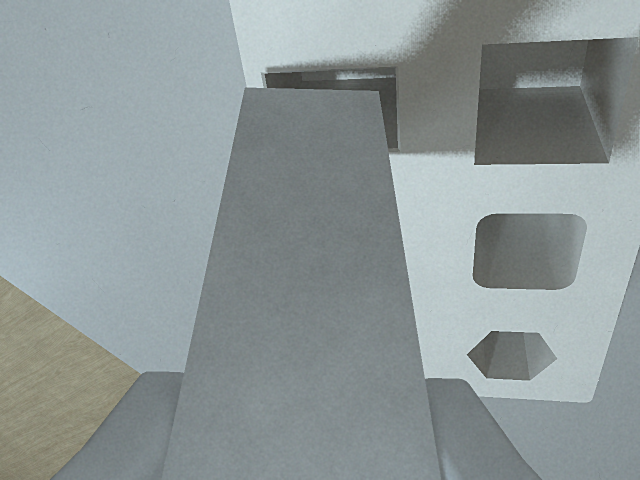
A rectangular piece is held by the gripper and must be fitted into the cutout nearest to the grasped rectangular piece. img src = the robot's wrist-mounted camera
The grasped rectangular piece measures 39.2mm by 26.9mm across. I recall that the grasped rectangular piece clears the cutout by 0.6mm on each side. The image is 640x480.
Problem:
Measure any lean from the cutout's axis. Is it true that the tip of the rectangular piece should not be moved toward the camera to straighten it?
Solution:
No
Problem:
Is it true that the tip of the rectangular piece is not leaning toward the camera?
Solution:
Yes
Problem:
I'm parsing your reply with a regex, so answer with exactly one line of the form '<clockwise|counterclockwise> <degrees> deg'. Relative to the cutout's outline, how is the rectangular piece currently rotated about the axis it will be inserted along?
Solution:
clockwise 8.0 deg
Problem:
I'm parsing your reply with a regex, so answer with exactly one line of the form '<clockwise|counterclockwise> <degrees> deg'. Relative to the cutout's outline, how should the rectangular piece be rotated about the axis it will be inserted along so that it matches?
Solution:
counterclockwise 8.0 deg
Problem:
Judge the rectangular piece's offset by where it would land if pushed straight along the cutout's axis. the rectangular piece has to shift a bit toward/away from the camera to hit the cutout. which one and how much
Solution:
toward, 2 mm
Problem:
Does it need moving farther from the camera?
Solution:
No.
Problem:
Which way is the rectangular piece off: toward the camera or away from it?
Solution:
Away from the camera, 2 mm.
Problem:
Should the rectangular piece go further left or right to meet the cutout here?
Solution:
right
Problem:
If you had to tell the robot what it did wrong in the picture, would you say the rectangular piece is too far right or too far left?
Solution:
I'd say it's too far left.
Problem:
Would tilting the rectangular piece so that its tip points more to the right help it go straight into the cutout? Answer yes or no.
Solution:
yes
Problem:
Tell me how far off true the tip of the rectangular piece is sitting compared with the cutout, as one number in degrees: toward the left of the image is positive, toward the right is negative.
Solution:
7.5°
